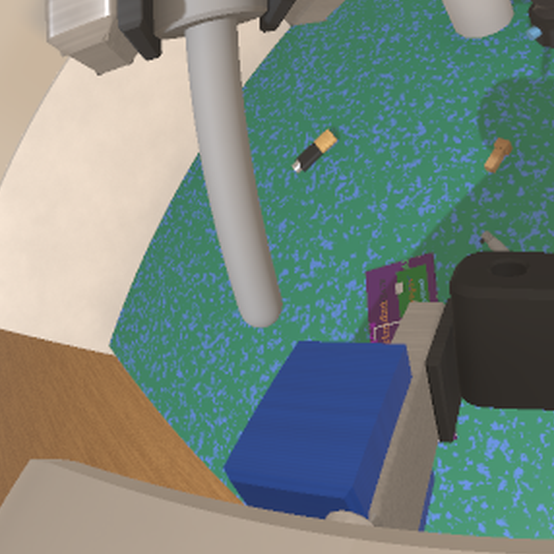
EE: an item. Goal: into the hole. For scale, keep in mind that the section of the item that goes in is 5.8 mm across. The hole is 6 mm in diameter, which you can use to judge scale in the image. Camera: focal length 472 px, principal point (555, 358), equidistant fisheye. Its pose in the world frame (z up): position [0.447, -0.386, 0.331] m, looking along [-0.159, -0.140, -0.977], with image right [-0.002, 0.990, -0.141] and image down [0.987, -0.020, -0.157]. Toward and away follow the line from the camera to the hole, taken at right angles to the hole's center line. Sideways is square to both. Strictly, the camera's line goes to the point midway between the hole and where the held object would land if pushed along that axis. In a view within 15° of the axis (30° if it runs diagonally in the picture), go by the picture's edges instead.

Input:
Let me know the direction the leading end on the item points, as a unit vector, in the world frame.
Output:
[0.70, -0.14, -0.70]
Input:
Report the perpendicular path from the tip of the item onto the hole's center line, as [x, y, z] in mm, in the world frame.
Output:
[-17.1, 26.0, -22.4]
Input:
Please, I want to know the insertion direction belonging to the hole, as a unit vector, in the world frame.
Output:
[0.70, -0.14, -0.70]
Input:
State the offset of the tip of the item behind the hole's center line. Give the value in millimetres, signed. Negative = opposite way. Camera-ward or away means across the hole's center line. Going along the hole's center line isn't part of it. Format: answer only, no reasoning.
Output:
-14
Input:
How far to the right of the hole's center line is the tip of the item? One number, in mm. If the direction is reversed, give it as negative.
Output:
-36
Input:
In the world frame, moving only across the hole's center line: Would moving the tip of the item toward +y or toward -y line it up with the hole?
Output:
+y
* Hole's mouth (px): (508, 267)
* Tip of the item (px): (266, 323)
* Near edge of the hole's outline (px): (513, 274)
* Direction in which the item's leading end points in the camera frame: [-0.04, 0.81, 0.59]
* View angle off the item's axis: 63°
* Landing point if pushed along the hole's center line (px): (275, 351)
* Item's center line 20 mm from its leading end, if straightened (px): (228, 169)
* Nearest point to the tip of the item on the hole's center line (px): (508, 242)
